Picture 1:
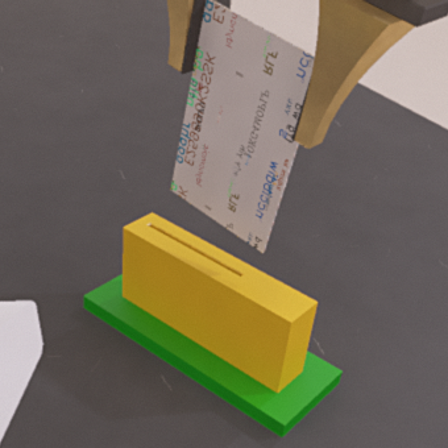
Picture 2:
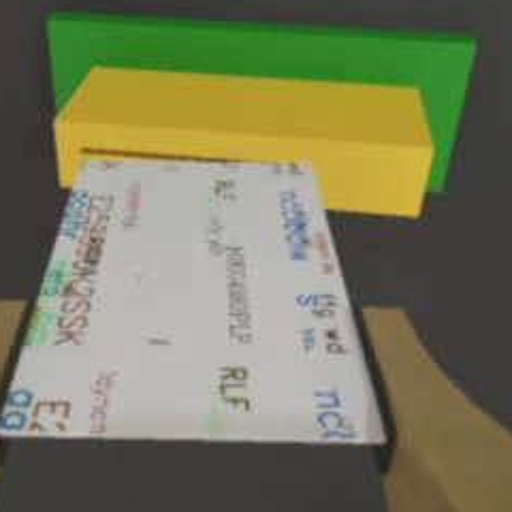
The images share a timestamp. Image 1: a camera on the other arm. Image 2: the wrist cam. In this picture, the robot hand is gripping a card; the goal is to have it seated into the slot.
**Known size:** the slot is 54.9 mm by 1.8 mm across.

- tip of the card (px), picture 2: (196, 162)
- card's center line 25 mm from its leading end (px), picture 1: (228, 172)
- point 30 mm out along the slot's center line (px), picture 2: (160, 219)

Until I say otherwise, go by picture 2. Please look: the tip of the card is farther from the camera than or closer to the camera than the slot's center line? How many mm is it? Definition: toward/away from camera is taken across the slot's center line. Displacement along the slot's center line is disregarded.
8.1 mm closer

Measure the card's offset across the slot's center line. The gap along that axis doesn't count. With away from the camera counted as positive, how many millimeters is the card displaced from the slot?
-8.1 mm

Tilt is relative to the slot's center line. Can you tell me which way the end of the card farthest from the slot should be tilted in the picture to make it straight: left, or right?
Left

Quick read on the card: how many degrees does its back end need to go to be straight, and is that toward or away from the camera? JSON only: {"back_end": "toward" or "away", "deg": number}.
{"back_end": "away", "deg": 3}

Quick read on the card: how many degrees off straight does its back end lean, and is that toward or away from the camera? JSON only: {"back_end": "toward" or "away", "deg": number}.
{"back_end": "toward", "deg": 3}
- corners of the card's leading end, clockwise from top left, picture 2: (87, 159), (304, 163), (304, 166), (88, 162)
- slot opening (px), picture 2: (182, 159)
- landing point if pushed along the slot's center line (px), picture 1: (213, 248)

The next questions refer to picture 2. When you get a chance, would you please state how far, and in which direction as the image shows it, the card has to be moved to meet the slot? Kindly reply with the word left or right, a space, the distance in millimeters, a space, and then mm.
left 3.5 mm

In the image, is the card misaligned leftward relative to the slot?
No
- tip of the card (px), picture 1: (216, 220)
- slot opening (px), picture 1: (193, 248)
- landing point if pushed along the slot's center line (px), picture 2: (204, 137)
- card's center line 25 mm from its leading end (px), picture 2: (195, 216)
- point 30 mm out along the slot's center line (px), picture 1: (198, 189)

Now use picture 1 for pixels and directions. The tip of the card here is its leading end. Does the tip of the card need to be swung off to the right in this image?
Yes.

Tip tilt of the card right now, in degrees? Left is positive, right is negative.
+7°

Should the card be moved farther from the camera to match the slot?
No

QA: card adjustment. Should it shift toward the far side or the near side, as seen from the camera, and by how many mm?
Near side, 1.9 mm
